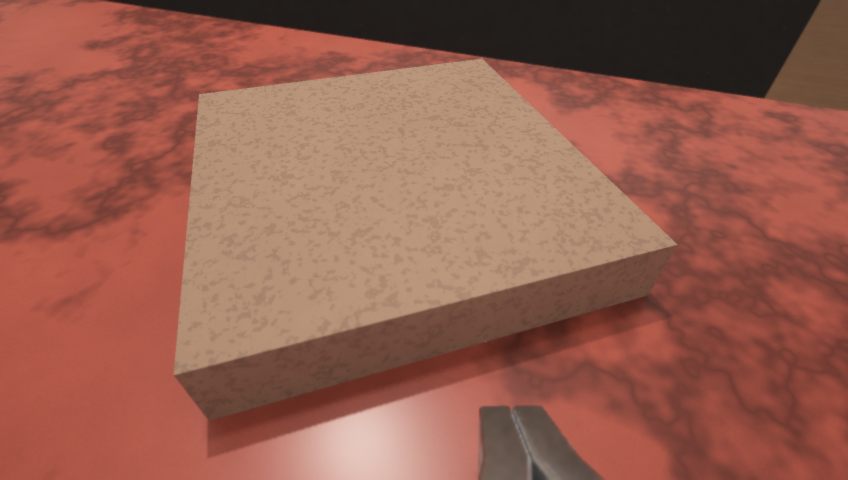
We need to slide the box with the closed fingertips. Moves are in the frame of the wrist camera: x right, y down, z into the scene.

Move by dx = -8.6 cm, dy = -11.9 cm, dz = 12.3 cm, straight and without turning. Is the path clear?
No.

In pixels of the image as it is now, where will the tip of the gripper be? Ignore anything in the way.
(296, 100)

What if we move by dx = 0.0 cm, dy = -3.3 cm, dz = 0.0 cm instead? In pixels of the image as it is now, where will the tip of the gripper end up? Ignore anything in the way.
(510, 304)

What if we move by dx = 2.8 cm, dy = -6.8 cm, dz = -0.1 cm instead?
(633, 154)
